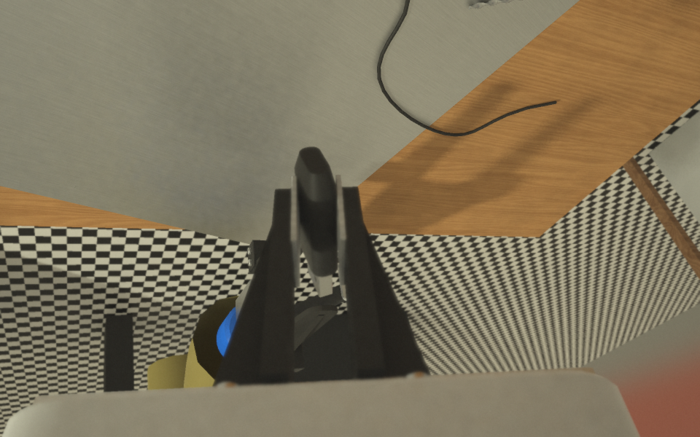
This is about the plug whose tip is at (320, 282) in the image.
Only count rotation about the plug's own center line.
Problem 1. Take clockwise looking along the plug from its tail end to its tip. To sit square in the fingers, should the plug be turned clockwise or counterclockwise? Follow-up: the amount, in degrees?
18° clockwise

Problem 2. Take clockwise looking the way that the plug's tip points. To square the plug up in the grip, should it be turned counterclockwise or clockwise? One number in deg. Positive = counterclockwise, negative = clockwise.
-18

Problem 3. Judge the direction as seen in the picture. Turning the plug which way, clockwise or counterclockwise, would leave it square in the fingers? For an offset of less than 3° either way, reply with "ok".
clockwise
